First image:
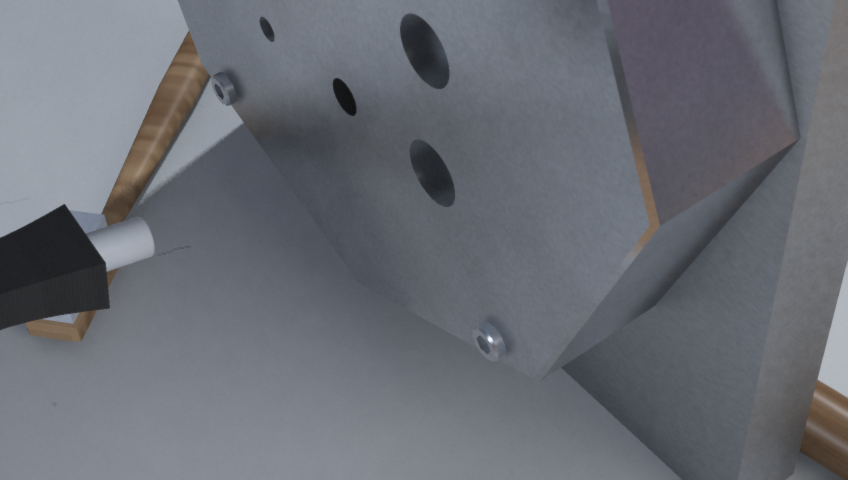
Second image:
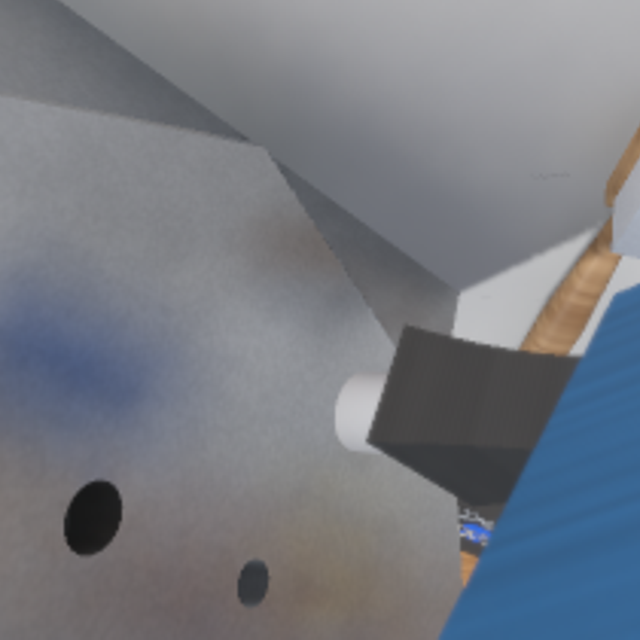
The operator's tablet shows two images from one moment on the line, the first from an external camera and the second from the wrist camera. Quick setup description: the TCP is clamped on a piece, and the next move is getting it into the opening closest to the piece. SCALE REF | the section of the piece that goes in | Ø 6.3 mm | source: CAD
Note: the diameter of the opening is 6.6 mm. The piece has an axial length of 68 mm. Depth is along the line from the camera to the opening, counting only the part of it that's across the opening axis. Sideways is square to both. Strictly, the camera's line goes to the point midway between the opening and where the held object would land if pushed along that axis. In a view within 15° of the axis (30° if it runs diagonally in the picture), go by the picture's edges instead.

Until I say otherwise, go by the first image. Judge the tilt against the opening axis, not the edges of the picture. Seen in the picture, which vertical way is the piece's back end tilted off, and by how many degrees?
Up, 9°

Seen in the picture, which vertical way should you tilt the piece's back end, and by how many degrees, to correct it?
Down, 9°

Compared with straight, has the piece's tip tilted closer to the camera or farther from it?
Farther from the camera.

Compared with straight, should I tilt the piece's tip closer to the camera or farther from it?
Closer to the camera.

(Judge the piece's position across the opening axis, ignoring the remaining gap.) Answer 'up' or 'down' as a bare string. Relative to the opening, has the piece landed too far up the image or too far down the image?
down

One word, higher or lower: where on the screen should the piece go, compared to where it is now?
higher

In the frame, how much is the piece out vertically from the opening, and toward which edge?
4.9 mm, toward the bottom edge

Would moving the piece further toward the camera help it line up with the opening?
Yes

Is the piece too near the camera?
No
